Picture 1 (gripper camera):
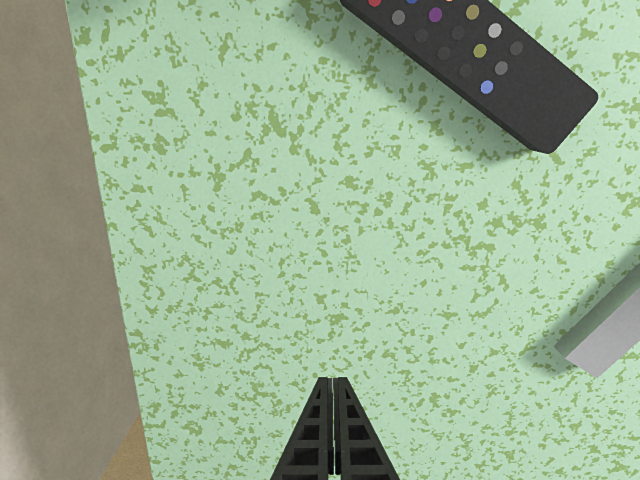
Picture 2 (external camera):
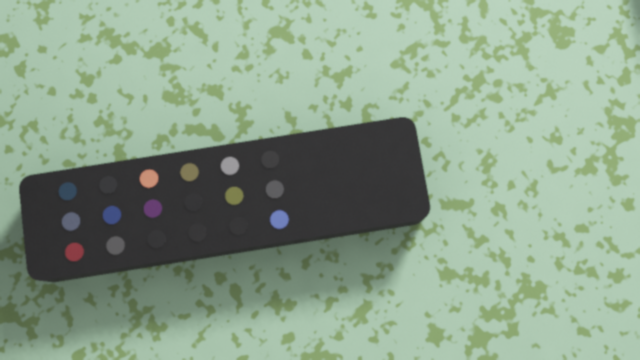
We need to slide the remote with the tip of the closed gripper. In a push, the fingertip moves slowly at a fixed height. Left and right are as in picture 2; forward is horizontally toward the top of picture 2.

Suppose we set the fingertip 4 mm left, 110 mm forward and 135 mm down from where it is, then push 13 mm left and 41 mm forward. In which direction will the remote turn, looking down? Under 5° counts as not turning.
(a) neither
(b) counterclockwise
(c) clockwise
b

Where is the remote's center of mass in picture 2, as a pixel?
(226, 200)
